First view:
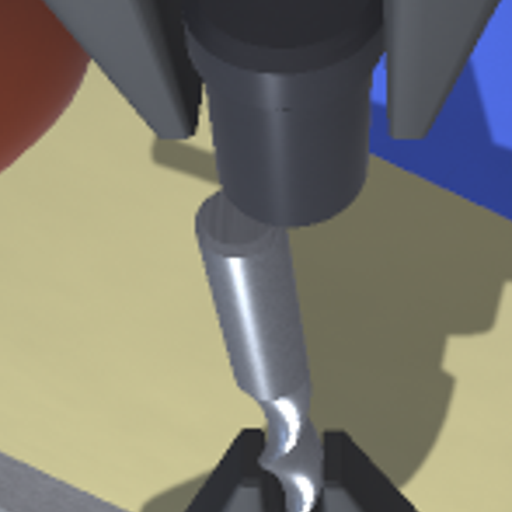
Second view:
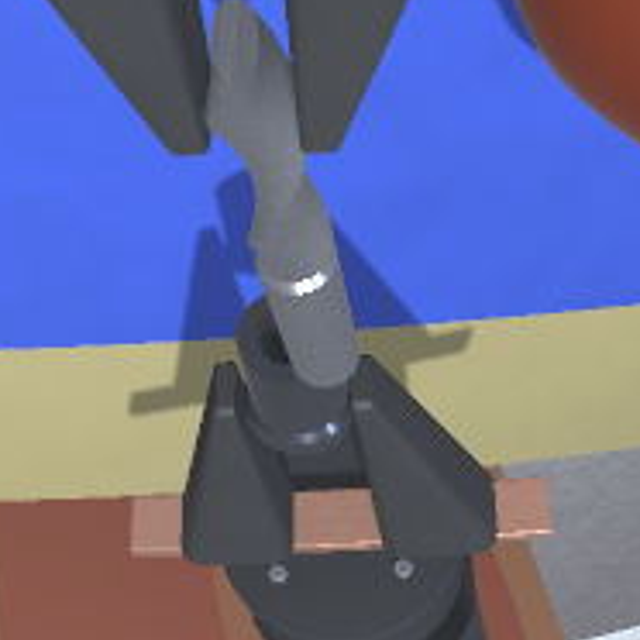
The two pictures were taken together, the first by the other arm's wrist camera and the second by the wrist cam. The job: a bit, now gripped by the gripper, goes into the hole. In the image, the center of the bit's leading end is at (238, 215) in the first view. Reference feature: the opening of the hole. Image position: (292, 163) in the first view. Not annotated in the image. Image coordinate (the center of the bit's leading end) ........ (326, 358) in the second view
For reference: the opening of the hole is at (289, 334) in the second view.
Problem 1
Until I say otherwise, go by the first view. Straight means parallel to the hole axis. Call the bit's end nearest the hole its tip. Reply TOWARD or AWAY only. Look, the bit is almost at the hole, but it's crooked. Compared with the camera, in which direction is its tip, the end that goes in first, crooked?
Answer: AWAY
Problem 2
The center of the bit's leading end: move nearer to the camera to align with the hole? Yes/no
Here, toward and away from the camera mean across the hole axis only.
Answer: No
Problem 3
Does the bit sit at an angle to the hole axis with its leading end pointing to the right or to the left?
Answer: Left
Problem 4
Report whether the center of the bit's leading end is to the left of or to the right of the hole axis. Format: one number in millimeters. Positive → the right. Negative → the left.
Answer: -7.9
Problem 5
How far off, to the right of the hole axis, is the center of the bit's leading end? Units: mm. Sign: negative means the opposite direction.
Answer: -7.9
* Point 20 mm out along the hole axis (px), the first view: (296, 240)
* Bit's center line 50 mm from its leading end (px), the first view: (276, 391)
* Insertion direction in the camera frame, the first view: [0.06, -0.60, -0.80]
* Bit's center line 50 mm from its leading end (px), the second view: (288, 230)
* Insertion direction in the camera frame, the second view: [0.00, 0.61, 0.80]
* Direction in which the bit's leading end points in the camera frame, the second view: [0.06, 0.54, 0.84]
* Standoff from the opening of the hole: 2.9 mm
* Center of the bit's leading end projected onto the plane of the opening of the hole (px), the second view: (326, 365)
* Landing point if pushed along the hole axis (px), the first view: (237, 203)
